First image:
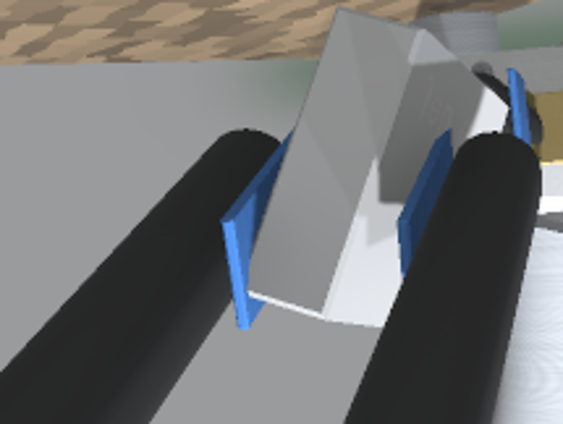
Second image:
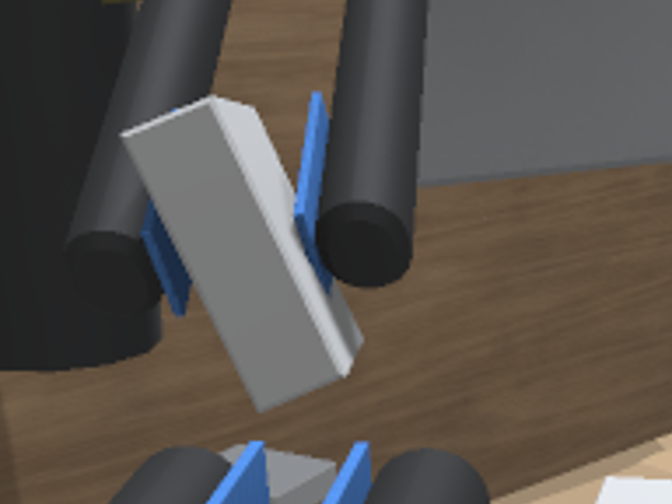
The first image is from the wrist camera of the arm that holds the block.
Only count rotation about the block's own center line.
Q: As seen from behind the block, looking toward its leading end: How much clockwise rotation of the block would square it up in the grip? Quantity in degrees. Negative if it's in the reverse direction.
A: -16
